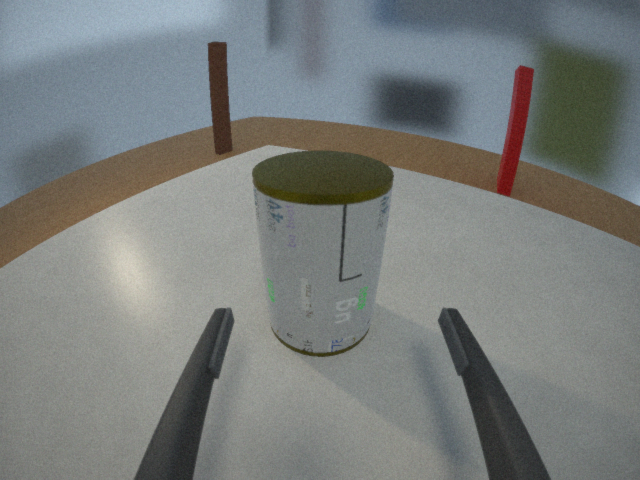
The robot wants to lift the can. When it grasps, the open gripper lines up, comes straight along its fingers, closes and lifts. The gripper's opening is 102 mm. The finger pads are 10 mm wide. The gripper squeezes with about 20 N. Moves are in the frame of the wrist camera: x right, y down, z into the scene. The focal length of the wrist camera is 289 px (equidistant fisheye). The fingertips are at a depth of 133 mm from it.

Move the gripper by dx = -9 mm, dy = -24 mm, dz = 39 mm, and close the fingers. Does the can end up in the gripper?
Yes.

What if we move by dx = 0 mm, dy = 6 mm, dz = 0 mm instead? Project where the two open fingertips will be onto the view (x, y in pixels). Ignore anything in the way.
[233, 326] and [438, 325]

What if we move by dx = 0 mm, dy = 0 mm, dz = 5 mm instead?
[235, 311] and [436, 311]
